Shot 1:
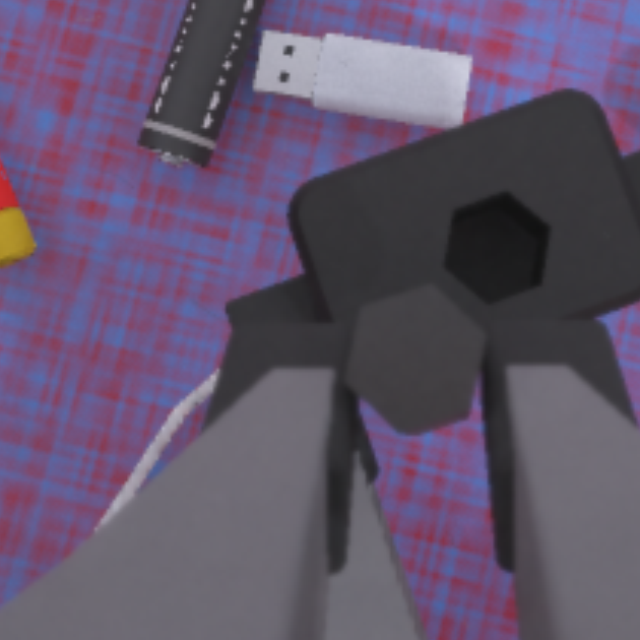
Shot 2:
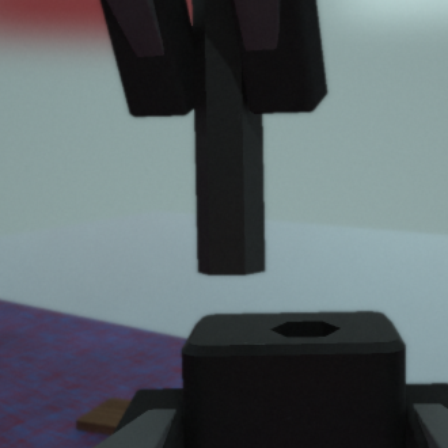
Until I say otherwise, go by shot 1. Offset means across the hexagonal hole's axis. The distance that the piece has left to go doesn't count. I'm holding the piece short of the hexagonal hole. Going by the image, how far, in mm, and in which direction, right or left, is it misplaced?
6.6 mm, left
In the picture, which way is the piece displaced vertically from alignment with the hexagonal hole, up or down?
Down
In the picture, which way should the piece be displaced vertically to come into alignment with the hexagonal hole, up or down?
Up
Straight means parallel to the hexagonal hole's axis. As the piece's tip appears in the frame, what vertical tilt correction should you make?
Tip tilted up
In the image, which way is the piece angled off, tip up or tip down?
Tip down
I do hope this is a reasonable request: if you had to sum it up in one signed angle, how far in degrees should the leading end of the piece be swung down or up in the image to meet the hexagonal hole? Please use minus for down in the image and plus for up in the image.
+3°
